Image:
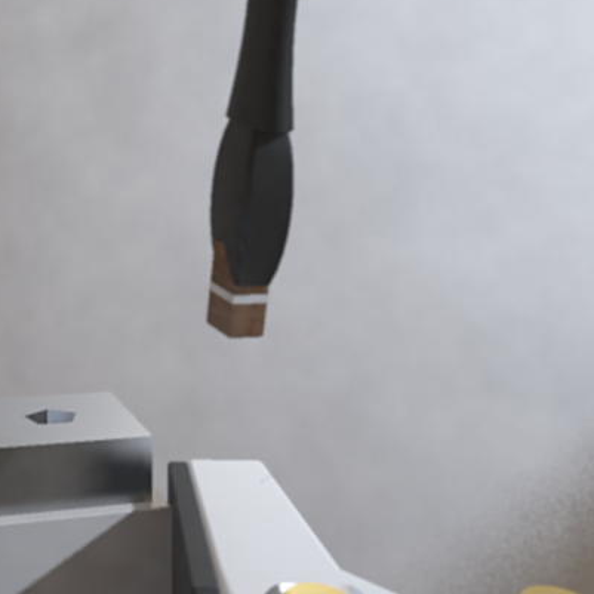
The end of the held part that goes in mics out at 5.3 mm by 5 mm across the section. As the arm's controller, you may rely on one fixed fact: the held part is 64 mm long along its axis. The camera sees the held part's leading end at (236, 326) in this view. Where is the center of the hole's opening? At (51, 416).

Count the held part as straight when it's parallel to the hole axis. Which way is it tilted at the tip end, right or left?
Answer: left
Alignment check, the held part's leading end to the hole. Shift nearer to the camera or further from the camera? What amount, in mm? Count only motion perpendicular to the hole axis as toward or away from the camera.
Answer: further, 13.1 mm
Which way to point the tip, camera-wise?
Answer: Toward the camera.
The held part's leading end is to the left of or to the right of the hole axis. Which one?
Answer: right
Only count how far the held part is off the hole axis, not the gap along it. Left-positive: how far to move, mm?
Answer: 18.2 mm
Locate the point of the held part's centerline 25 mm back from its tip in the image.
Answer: (265, 53)
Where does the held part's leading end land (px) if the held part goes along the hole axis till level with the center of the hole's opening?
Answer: (239, 461)
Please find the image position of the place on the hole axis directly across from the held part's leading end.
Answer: (52, 305)
